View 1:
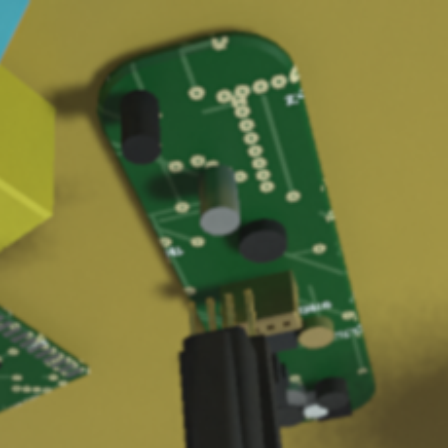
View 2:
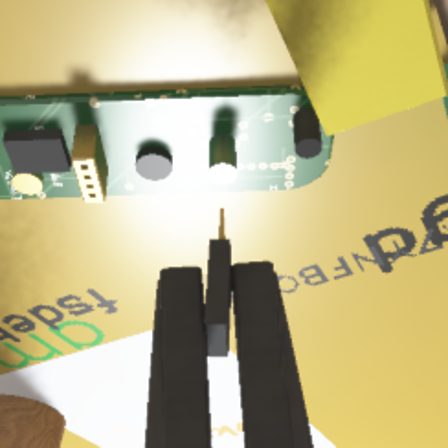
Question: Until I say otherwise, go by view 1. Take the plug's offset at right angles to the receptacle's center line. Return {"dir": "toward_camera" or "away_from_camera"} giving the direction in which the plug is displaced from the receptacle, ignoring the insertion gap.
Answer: {"dir": "toward_camera"}
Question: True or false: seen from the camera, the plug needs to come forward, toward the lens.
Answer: False
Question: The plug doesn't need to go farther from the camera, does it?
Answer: Yes, it does.
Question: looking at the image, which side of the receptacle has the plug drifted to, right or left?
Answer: left
